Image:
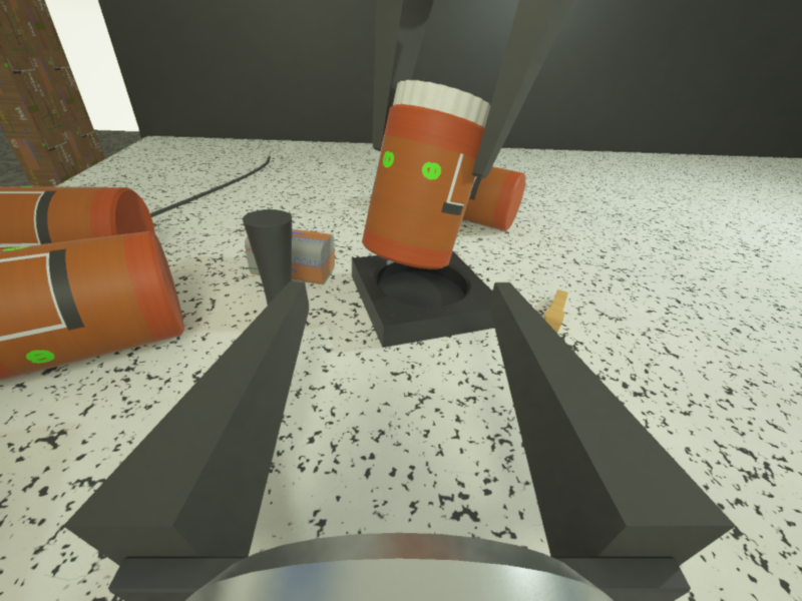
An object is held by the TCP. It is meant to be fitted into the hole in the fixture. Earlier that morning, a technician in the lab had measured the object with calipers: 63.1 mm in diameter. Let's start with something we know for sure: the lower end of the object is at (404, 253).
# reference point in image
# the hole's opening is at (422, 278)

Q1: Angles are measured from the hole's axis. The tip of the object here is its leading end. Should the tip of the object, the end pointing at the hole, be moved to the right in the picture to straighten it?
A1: Yes
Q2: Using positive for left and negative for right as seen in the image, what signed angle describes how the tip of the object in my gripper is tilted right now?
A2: 9°
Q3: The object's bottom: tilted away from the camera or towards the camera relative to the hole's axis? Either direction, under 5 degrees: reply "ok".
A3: Towards
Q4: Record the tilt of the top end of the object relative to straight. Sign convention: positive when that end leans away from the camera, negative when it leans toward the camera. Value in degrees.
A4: 14°
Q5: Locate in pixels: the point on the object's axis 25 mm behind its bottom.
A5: (413, 219)
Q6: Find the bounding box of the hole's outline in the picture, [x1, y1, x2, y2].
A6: [377, 257, 468, 305]
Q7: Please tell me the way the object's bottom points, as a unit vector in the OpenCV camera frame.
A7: [-0.24, 0.91, 0.35]
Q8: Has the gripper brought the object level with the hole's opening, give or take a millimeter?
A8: No
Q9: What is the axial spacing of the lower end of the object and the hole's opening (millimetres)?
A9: 21
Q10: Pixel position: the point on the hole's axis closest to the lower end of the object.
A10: (425, 253)
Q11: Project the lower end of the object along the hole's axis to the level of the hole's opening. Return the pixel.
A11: (402, 279)
